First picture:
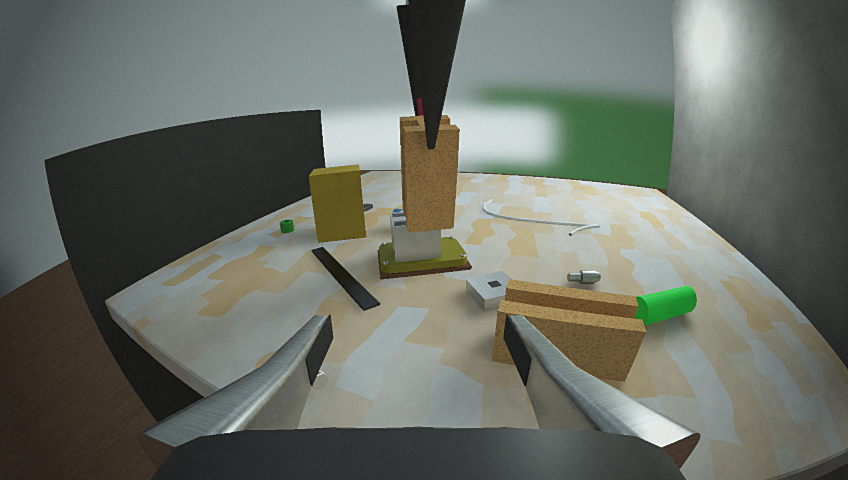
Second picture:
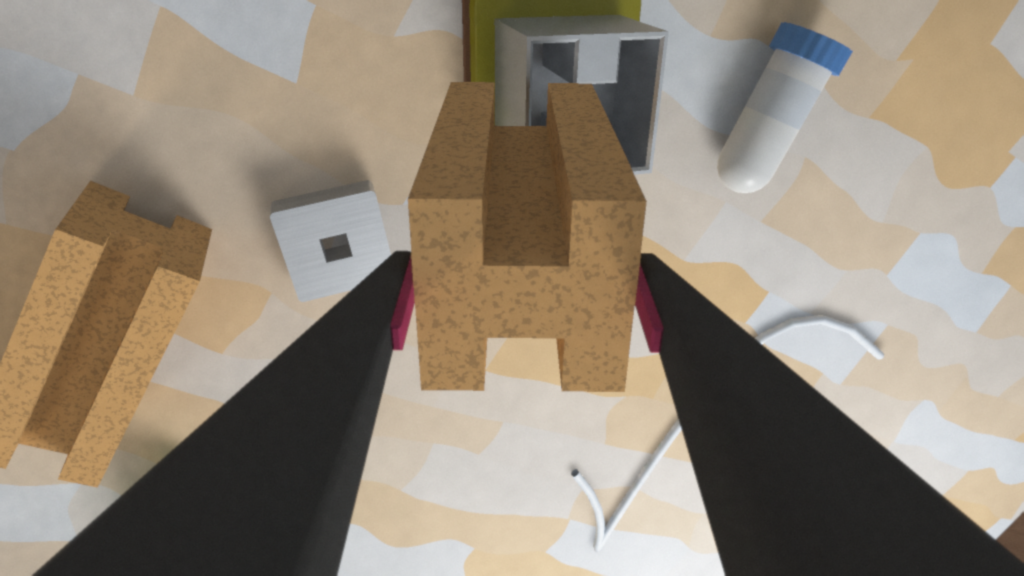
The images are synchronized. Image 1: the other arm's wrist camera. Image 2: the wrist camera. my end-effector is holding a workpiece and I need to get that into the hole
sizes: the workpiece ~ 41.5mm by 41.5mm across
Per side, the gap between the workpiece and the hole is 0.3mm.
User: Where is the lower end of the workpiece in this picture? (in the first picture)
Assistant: [426, 217]
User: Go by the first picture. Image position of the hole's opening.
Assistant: [413, 217]
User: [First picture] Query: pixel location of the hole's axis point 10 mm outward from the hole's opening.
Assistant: [413, 208]
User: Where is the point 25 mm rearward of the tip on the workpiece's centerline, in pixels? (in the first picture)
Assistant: [427, 194]
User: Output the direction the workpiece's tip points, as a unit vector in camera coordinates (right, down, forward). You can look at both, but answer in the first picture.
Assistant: [0.01, 0.79, 0.61]
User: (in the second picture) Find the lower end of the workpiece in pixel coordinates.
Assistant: [520, 151]
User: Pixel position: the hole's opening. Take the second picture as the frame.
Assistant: [594, 110]
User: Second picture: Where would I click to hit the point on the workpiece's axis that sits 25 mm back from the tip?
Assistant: [521, 178]
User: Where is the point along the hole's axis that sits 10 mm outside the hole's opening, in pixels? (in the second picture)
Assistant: [606, 118]
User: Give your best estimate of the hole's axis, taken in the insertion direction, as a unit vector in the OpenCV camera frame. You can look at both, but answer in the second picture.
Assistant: [-0.28, -0.48, 0.83]
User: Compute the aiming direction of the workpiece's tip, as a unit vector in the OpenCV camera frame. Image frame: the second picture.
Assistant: [0.00, -0.49, 0.87]
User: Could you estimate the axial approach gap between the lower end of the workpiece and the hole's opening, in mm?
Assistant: 7.3
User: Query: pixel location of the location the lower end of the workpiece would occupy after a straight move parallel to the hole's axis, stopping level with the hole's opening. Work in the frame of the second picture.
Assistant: [513, 144]
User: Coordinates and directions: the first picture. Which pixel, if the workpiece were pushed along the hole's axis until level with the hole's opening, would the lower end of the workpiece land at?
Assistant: [427, 225]
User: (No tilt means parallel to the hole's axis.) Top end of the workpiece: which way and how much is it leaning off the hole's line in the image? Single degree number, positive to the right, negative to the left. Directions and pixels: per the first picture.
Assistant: 2°
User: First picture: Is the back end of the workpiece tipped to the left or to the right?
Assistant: right
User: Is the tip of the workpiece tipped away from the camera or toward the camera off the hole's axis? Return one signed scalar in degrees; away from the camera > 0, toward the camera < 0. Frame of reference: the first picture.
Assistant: +16
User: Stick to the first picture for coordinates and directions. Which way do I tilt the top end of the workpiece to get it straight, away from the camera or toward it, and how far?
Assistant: Away from the camera, 16 degrees
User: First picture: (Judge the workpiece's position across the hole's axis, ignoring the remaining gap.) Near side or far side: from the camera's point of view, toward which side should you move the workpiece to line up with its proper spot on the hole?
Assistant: Far side
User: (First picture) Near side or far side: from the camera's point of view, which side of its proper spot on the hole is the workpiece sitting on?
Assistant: Near side
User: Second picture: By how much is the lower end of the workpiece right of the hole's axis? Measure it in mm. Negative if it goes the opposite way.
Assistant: -27.1
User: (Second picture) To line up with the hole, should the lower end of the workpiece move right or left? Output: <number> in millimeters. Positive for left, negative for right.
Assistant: -27.1
